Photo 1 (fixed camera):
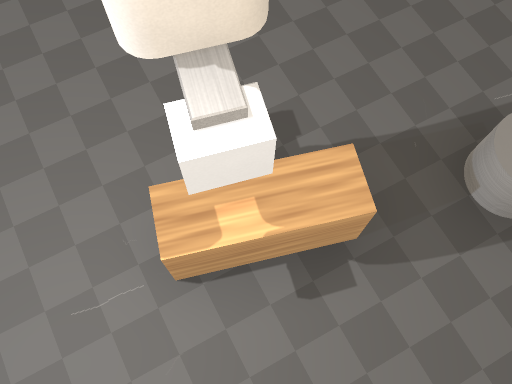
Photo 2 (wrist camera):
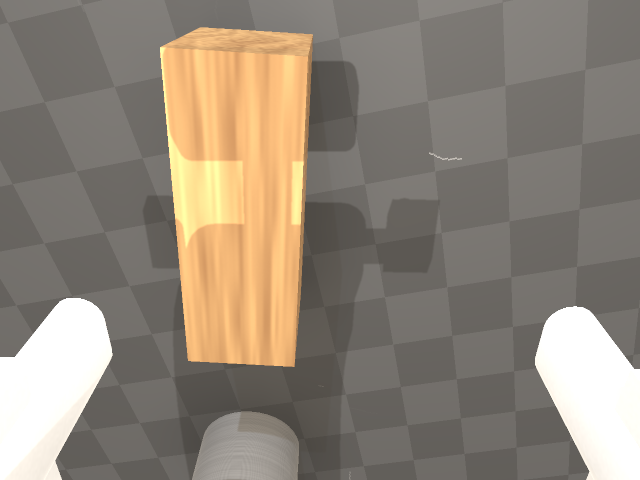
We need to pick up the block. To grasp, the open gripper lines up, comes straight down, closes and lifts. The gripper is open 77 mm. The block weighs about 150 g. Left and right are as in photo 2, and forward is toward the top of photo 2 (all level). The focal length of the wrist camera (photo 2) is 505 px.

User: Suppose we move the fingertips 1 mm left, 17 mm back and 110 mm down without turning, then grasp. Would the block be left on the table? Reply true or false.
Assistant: true

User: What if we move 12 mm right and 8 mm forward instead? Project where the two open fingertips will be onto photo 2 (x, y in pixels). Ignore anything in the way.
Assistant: [170, 296] and [616, 304]

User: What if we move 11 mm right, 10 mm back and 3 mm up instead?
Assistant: [175, 384] and [591, 392]

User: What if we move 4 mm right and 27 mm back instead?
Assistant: [156, 434] and [530, 442]

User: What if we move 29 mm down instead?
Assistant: [157, 252] and [492, 257]
